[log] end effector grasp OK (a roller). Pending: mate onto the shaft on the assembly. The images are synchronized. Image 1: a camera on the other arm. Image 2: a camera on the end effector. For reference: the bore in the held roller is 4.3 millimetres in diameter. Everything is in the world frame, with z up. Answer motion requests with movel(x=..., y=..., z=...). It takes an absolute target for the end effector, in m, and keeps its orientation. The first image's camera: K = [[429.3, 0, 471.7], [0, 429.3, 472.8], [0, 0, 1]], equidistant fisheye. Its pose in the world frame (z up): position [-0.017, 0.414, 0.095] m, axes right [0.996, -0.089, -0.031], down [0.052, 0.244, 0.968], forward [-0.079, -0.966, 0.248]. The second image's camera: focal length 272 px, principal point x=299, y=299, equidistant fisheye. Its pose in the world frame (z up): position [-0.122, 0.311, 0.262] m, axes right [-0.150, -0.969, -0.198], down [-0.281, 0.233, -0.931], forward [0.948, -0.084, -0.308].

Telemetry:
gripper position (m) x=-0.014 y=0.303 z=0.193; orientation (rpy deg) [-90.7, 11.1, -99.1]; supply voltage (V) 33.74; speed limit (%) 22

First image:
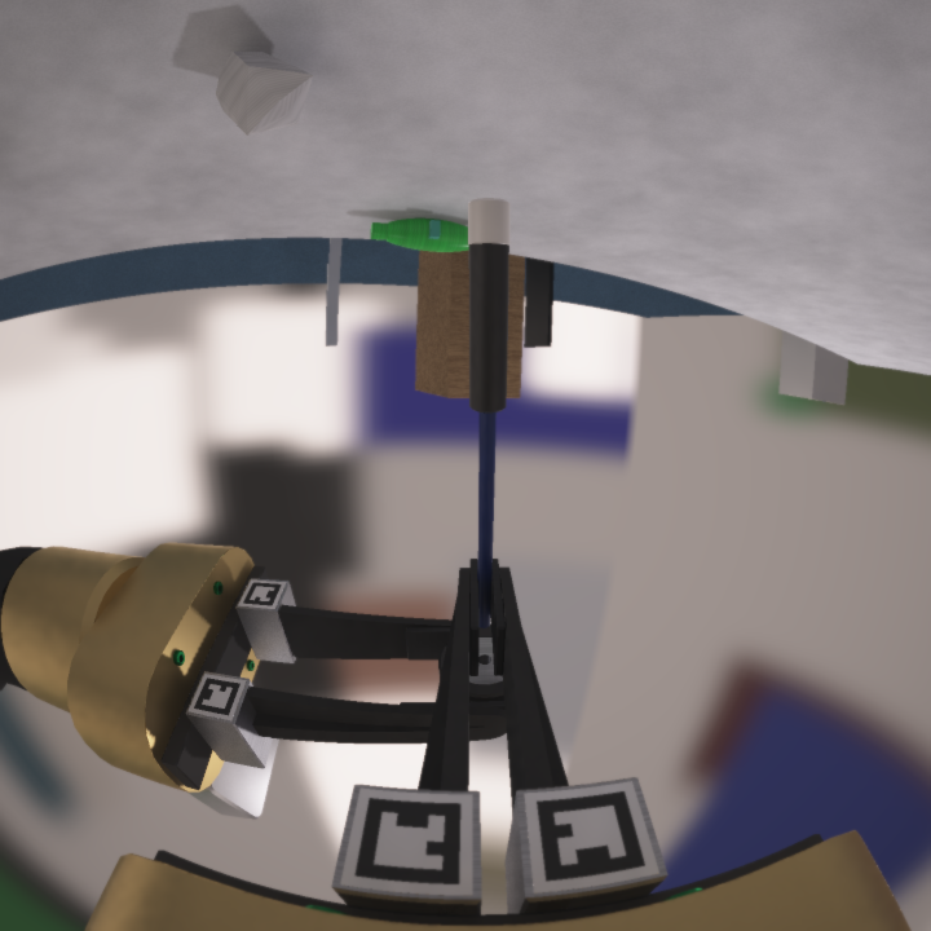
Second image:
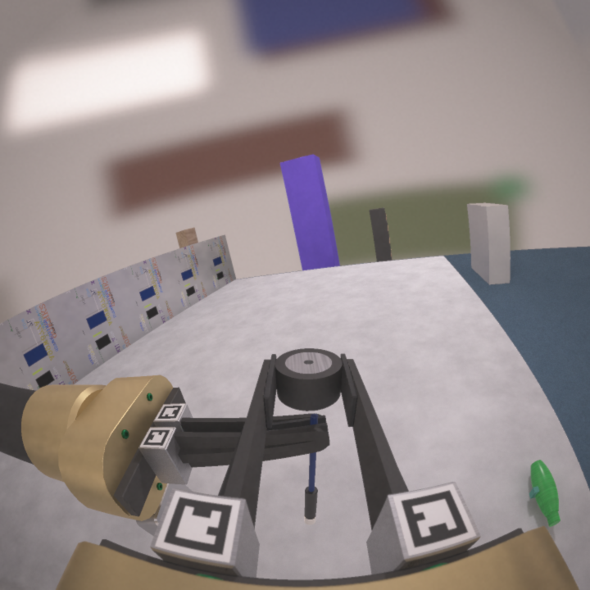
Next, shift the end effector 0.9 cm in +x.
movel(x=-0.005, y=0.303, z=0.193)
